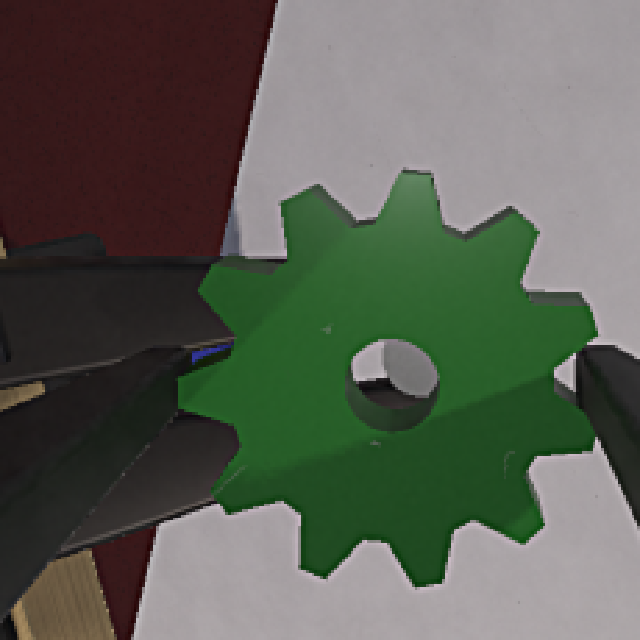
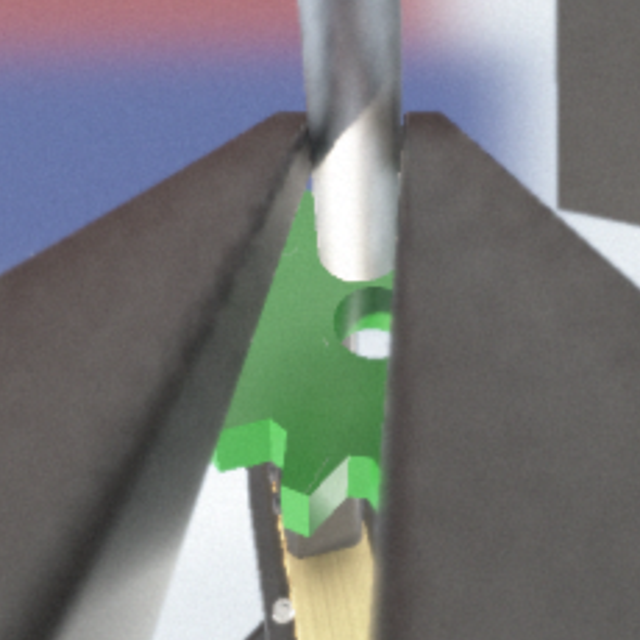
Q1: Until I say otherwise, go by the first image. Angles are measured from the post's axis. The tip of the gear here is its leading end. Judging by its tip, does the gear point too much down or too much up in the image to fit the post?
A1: up
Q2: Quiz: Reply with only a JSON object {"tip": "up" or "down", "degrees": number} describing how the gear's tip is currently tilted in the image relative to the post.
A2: {"tip": "up", "degrees": 3}
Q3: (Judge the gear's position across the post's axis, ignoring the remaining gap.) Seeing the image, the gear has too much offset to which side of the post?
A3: The left
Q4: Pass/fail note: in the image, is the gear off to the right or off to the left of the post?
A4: Off to the left
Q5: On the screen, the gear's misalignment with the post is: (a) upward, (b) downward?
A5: (a) upward
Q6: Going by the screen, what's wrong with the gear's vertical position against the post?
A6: It's high
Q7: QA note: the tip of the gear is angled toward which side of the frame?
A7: Left
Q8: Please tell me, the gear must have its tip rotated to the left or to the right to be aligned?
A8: To the right.
